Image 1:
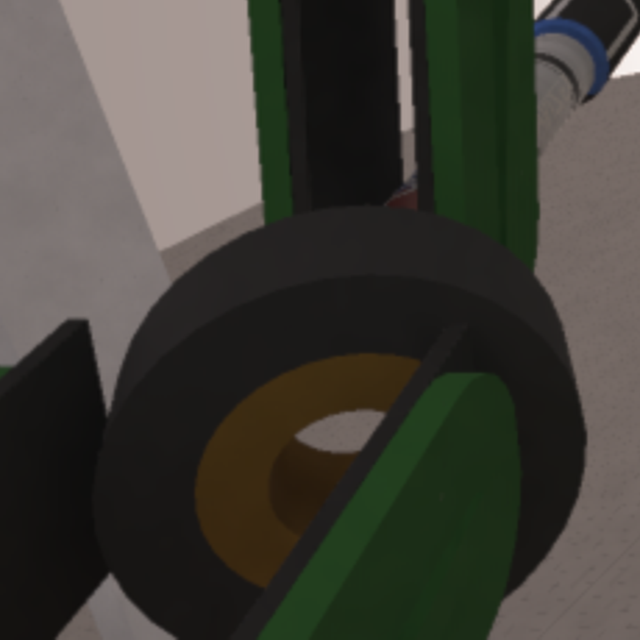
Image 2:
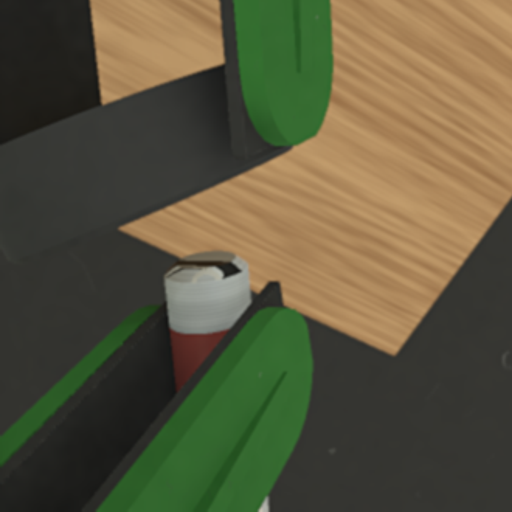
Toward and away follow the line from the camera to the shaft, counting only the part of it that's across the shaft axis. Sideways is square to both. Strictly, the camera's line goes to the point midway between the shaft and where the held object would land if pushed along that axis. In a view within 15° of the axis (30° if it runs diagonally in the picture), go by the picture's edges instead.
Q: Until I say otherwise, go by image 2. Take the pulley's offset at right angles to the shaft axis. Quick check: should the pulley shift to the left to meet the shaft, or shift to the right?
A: It should shift to the right.
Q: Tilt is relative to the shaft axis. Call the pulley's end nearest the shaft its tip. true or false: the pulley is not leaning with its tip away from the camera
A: true
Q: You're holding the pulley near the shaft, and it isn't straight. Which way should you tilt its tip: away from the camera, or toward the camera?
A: away
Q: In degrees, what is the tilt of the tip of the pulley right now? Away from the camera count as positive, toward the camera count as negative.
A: -12°
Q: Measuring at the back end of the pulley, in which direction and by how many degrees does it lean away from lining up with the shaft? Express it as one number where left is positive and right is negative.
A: +20°
